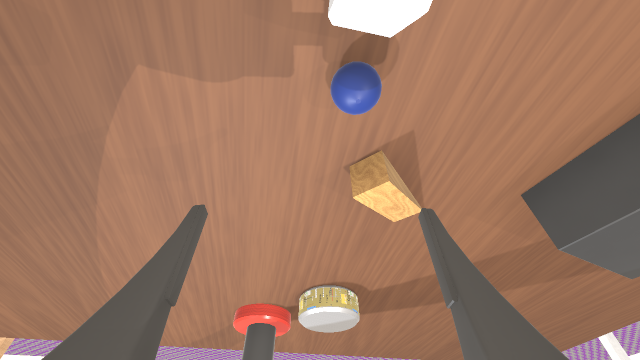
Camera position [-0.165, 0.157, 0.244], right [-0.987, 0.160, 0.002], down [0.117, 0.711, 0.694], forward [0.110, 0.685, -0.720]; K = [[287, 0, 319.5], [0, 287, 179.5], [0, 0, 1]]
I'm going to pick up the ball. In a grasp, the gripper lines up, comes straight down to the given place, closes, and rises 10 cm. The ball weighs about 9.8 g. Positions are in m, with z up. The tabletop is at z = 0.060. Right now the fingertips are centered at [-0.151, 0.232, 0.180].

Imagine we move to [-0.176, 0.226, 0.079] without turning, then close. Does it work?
No
